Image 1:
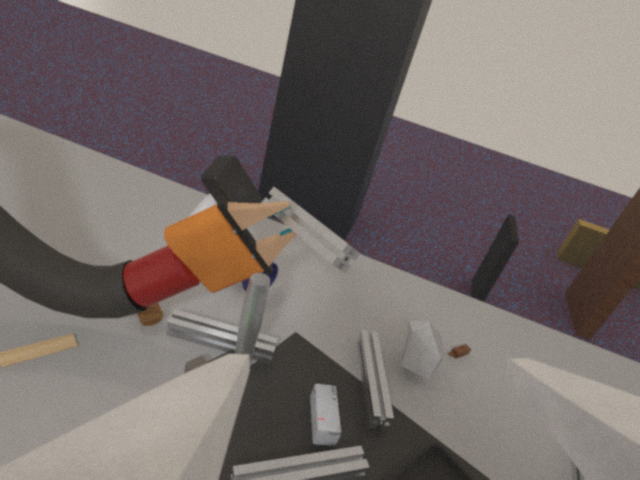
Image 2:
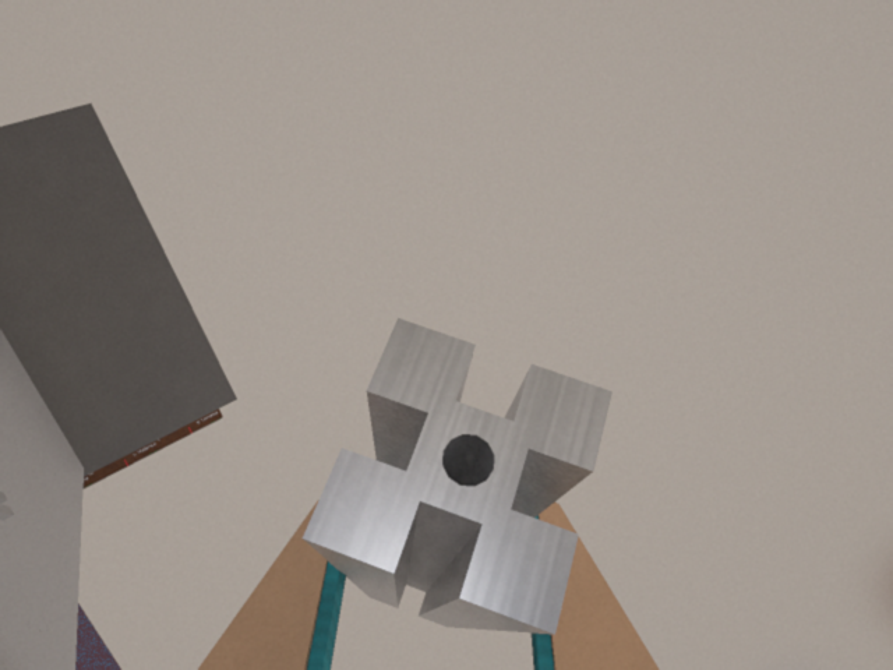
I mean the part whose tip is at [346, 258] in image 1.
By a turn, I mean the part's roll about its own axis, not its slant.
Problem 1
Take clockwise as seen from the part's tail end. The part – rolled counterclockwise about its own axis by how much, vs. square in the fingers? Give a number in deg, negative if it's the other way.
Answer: -18
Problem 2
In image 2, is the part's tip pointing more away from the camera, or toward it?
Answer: Away
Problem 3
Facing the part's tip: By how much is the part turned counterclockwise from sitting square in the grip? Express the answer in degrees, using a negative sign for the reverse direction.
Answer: 18
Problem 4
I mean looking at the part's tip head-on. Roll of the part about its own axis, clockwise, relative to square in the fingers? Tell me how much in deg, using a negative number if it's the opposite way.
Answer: -18
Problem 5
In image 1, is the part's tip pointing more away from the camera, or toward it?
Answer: Toward
